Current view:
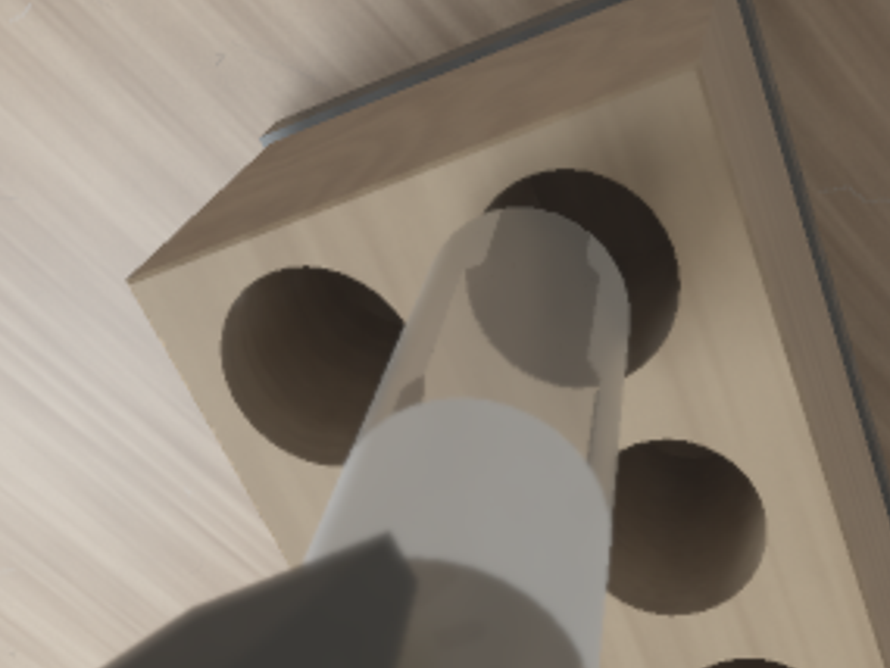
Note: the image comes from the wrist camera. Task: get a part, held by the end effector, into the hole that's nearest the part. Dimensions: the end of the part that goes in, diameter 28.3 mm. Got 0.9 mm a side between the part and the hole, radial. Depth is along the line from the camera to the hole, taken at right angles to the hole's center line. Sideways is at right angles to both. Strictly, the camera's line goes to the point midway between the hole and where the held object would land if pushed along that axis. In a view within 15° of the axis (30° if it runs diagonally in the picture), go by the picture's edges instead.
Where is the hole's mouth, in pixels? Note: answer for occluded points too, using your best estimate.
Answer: [572, 283]
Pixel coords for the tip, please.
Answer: [527, 312]
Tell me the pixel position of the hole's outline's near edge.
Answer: [614, 180]
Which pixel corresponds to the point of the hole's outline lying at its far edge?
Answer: [534, 377]
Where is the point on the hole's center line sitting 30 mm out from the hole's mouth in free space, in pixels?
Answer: [542, 365]
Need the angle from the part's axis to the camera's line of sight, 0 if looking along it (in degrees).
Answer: 20
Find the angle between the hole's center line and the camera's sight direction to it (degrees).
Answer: 20
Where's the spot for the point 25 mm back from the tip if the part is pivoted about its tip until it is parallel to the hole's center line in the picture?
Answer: [497, 383]
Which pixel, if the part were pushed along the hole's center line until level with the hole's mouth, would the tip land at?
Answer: [533, 298]
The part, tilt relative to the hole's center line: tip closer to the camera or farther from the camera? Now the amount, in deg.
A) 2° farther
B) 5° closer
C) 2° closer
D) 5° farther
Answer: A
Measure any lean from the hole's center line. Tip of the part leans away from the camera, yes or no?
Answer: Yes
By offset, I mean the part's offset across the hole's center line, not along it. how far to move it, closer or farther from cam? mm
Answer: closer, 4 mm
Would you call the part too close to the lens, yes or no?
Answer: No
